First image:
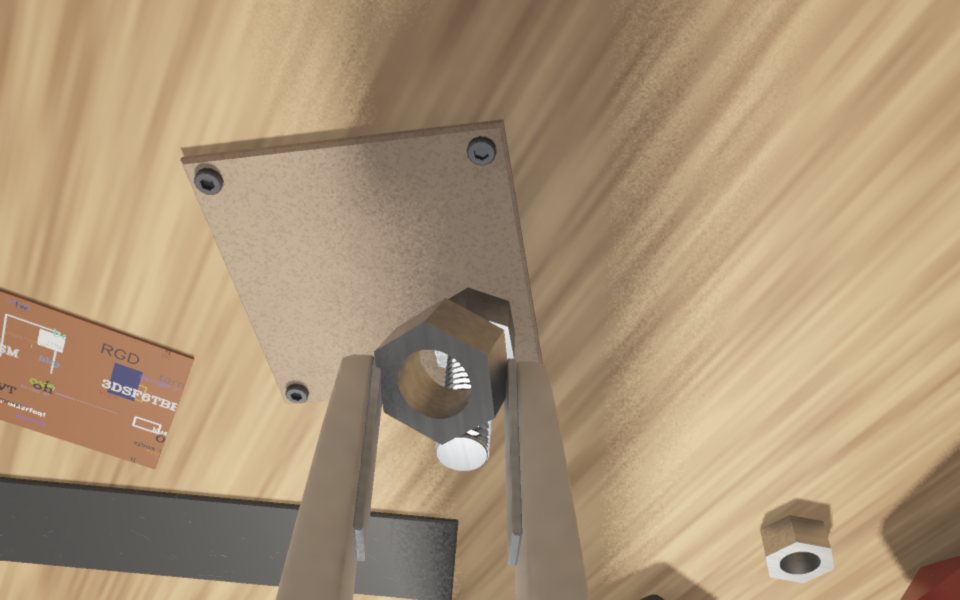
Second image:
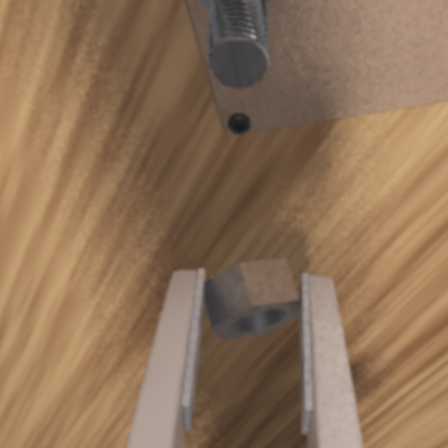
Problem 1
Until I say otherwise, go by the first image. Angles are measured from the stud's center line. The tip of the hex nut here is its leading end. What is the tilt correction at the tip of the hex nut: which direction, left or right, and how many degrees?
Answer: Left, 15°
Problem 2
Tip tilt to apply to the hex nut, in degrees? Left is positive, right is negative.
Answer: +15°
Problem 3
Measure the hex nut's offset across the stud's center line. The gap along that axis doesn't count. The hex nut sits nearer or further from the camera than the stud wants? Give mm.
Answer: Nearer, 44 mm.
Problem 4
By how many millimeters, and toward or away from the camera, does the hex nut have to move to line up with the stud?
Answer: 44 mm away from the camera.
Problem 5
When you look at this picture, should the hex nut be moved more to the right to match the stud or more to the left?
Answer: right
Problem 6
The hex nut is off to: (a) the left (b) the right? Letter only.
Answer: a
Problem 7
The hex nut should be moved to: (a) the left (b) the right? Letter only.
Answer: b
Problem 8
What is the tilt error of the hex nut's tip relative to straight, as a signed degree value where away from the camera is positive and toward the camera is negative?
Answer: +16°
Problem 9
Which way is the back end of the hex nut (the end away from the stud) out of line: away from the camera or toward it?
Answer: Toward it
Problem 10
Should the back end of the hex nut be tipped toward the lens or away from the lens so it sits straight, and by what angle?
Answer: Away from the lens, 16°
